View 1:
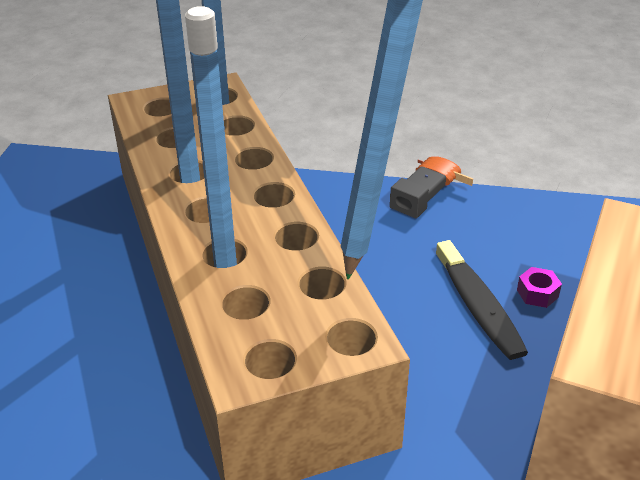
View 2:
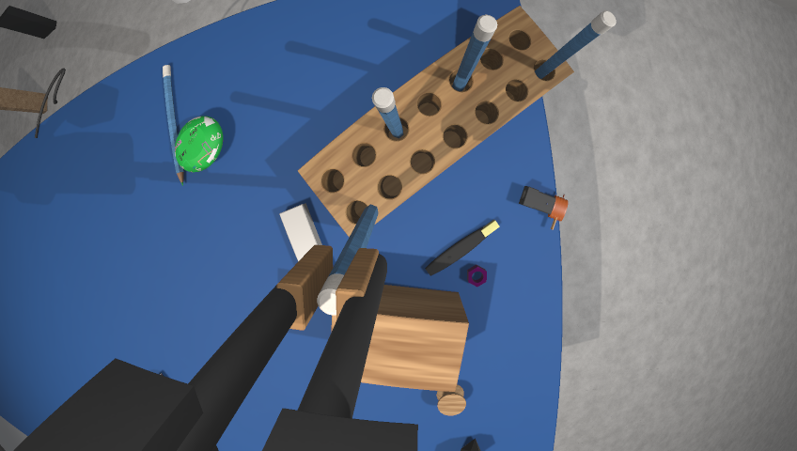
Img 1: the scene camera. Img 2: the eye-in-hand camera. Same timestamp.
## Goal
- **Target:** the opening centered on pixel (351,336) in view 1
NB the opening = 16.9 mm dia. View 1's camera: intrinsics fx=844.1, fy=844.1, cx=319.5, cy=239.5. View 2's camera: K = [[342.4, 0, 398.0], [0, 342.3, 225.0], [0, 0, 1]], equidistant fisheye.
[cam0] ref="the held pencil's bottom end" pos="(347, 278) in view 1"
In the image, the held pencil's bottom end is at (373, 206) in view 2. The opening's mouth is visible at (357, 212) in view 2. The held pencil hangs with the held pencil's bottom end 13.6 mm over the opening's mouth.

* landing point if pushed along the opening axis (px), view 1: (347, 306)
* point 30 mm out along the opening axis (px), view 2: (349, 217)
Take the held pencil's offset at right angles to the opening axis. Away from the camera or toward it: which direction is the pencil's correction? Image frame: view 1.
Toward the camera.
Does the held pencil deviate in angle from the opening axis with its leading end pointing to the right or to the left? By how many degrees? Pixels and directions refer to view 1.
8 deg left
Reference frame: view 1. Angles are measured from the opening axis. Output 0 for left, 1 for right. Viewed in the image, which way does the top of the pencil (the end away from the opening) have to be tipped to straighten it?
0
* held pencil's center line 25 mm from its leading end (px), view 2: (369, 215)
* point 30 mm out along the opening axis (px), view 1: (353, 271)
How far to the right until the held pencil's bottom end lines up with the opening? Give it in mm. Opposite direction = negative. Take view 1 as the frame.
2
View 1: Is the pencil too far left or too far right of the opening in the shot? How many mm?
Left, 2 mm
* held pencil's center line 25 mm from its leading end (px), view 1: (359, 223)
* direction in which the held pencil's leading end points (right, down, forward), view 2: [0.03, -0.27, 0.96]
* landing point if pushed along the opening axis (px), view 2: (376, 204)
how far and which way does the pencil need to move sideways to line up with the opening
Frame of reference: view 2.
14 mm left
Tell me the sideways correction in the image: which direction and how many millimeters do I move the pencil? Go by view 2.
Left, 14 mm
